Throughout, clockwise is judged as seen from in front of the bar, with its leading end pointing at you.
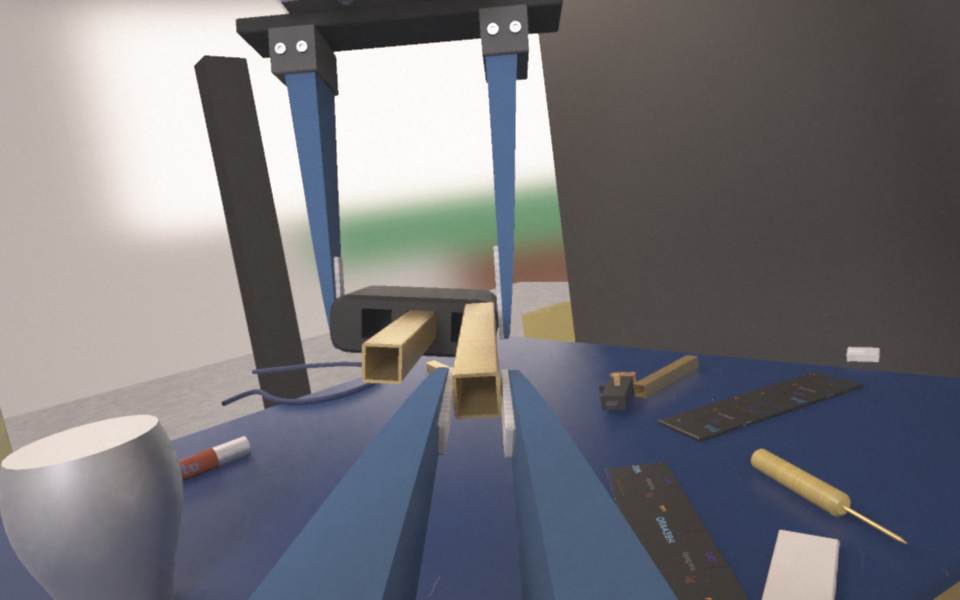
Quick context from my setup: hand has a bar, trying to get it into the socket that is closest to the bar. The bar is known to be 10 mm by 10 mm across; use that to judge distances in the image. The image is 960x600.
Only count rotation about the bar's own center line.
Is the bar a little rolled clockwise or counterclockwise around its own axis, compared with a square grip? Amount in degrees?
clockwise, 6.0°
